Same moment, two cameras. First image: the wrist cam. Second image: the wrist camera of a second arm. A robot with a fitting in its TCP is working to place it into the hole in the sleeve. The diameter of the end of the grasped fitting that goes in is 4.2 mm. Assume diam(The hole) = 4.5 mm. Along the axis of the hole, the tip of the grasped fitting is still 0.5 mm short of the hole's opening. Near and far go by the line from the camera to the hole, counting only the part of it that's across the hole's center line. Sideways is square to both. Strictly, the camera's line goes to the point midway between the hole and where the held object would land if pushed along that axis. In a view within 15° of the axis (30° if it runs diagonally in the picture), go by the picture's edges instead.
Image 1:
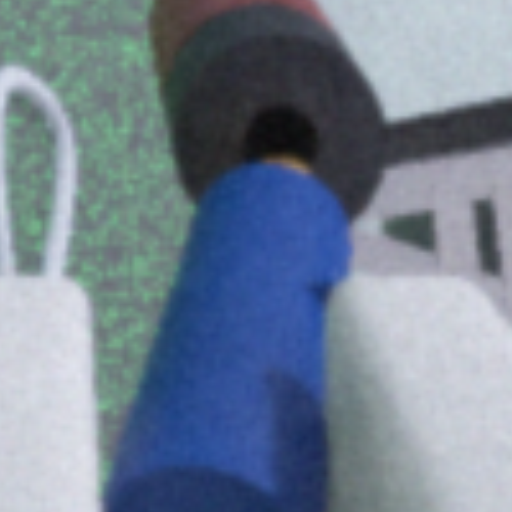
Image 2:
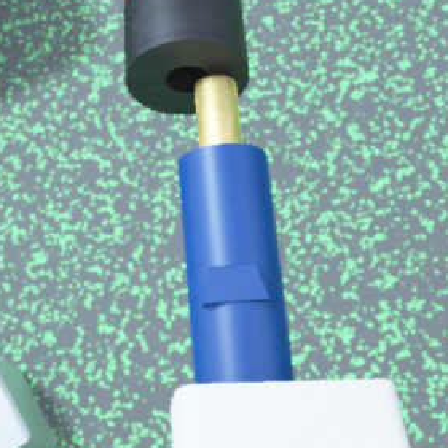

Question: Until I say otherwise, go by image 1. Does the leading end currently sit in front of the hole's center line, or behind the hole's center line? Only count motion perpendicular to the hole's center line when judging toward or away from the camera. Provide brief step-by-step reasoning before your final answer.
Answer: Image 1: leading end at [281, 193], hole at [281, 143]
Image 2: leading end at [214, 84], hole at [187, 79]
Let g be the gap along the axis, d the offset away from image 1's camera, and s the offset to the right in image 1
s ≈ -1.1 mm
In image 1 it looks 2.6 mm out along the axis: 0.27 g + 0.96 d + 0.02 s = 2.6
In image 2 it looks 0.7 mm out along the axis: 0.79 g - 0.14 d - 0.59 s = 0.7
Solving: g = 0.5 mm, d = 2.6 mm
=> Behind
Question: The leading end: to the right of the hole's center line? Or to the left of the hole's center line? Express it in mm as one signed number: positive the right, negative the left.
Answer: -1.1
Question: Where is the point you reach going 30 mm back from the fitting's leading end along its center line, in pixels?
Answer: [233, 416]
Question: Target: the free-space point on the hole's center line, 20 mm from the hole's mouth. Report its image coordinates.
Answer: [326, 251]
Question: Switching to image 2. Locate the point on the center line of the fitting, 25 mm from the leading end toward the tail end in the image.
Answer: [239, 331]
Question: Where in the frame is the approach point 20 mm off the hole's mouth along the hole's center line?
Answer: [199, 257]
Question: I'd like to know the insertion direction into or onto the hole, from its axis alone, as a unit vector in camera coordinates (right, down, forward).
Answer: [-0.03, -0.80, 0.59]
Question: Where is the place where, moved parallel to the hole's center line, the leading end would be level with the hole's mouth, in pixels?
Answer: [214, 80]
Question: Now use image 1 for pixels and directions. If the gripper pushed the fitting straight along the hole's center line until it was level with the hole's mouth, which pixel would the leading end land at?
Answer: [280, 191]
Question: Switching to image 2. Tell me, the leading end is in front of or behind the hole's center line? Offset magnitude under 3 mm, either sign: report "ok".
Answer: ok
